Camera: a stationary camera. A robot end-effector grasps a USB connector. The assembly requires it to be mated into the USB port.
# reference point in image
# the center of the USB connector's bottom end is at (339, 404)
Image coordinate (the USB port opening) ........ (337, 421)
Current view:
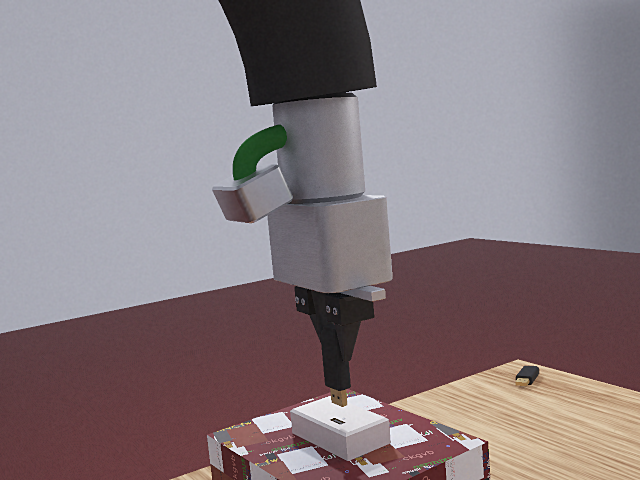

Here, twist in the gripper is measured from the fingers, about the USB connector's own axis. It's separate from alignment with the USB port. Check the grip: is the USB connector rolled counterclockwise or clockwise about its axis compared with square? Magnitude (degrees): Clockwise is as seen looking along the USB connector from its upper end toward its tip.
Counterclockwise, 5°
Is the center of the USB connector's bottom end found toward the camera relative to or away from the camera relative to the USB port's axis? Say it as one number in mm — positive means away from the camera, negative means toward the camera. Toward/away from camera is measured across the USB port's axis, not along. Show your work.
Tip at (339, 404), USB port at (337, 421)
Gap along the axis ≈ 11.8 mm
Pushed straight in, it lands at (341, 421)
Its miss has a component of 0.6 px toward the camera
Scale that way ≈ 0.6 px/mm
Offset = 0.6 / 0.6 = 1.0 mm
Answer: -1.0
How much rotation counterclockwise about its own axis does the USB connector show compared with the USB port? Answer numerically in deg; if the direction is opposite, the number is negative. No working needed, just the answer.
0
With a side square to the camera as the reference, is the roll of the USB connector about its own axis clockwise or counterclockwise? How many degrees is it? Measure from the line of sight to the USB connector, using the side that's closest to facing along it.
Counterclockwise, 35°
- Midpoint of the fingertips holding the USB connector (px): (337, 357)
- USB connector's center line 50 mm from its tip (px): (332, 329)
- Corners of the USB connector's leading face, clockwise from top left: (331, 402), (336, 400), (347, 405), (342, 407)
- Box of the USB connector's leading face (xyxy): [331, 400, 347, 407]
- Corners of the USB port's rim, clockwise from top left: (329, 419), (334, 417), (346, 422), (340, 424)
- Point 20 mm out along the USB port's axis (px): (334, 391)
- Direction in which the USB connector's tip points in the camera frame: [0.09, 0.99, 0.14]
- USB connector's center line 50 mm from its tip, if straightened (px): (332, 329)
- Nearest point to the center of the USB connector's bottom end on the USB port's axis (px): (335, 403)
